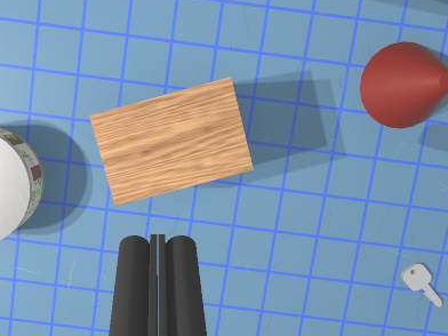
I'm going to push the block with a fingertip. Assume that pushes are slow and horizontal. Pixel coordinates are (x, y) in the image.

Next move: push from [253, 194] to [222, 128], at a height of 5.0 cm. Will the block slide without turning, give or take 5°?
No.
